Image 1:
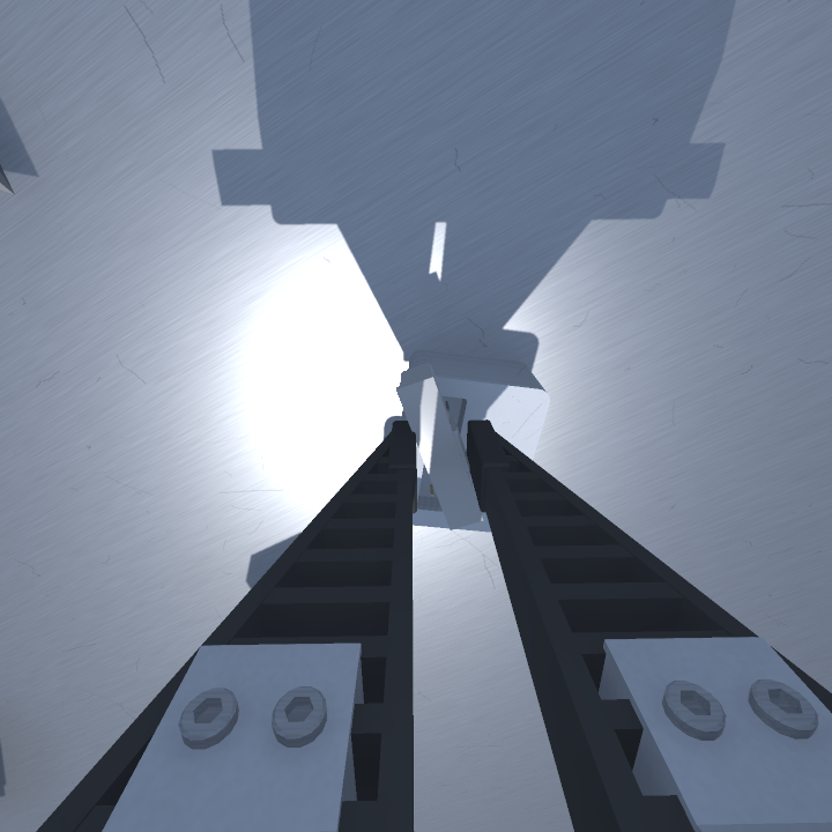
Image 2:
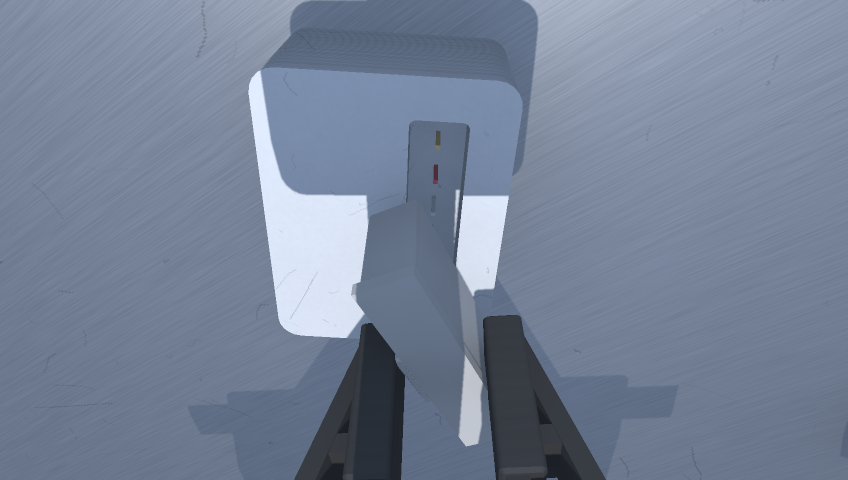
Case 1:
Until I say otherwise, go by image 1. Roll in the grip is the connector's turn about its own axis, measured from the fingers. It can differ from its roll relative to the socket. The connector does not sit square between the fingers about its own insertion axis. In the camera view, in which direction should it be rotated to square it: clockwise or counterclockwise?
Clockwise
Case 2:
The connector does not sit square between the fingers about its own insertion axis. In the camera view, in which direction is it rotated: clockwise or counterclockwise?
Counterclockwise
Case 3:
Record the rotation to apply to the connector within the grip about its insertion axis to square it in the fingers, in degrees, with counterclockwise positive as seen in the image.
-19.0°
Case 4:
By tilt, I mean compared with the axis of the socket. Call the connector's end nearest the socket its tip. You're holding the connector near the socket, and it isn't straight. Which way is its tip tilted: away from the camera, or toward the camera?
away
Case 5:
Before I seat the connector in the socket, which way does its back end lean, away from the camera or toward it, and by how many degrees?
Toward the camera, by 5.8 degrees.
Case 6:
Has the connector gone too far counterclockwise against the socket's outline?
Yes
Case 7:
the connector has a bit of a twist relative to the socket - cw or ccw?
ccw
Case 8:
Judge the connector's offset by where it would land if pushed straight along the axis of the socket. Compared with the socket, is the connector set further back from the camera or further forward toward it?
Further forward
